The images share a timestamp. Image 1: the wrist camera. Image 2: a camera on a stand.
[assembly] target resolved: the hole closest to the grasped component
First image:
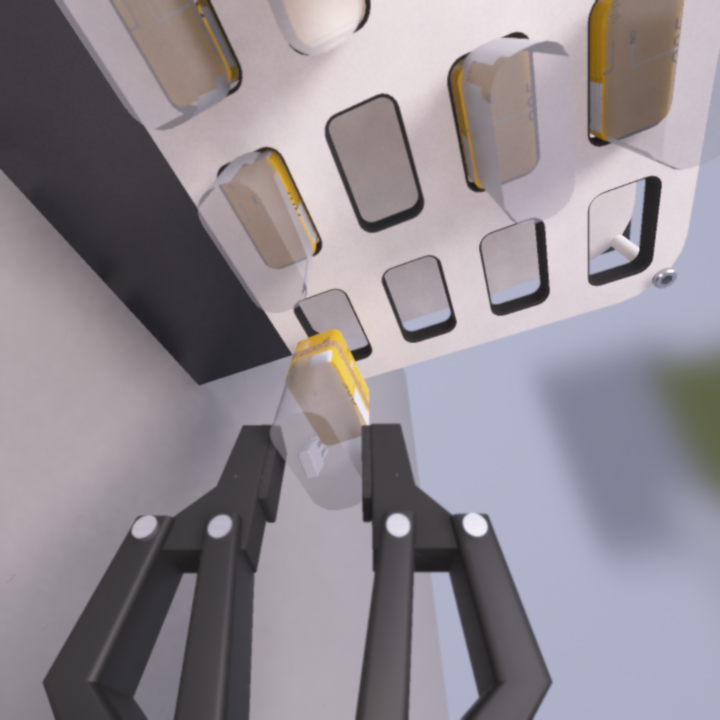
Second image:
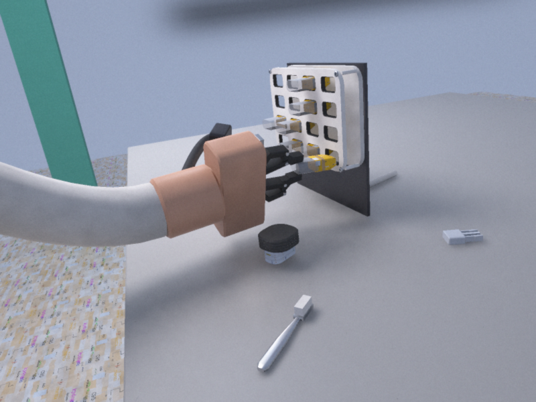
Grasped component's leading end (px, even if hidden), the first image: [335, 354]
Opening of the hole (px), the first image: [334, 331]
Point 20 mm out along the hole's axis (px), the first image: [333, 367]
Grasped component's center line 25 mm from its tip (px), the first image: [330, 392]
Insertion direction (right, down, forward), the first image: [-0.03, -0.65, 0.76]
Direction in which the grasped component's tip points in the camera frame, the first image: [0.01, -0.50, 0.87]
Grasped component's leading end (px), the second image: [333, 160]
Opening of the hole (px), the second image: [331, 156]
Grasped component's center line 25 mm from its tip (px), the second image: [316, 163]
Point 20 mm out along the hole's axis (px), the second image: [319, 160]
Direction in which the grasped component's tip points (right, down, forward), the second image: [0.96, -0.18, 0.23]
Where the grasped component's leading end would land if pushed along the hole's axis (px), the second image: [335, 160]
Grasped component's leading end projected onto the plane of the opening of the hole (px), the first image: [335, 349]

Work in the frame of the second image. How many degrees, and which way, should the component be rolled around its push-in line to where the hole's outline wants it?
2° clockwise.

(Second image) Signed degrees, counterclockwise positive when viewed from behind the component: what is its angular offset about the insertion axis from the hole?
+2

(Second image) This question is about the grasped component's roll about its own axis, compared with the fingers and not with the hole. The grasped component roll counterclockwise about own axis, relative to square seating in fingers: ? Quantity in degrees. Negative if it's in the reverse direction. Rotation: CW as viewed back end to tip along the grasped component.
+22

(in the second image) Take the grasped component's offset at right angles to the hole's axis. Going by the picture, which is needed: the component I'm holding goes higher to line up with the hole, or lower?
higher

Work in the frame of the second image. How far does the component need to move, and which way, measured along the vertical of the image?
5.5 mm toward the top

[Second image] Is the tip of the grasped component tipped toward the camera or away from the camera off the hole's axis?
Toward

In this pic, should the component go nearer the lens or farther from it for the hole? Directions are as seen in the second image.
Farther

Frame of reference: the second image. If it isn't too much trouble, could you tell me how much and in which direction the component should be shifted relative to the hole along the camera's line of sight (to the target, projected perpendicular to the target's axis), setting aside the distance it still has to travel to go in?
6.6 mm away from the camera

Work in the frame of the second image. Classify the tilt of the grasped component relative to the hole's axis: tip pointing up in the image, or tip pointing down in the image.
Down
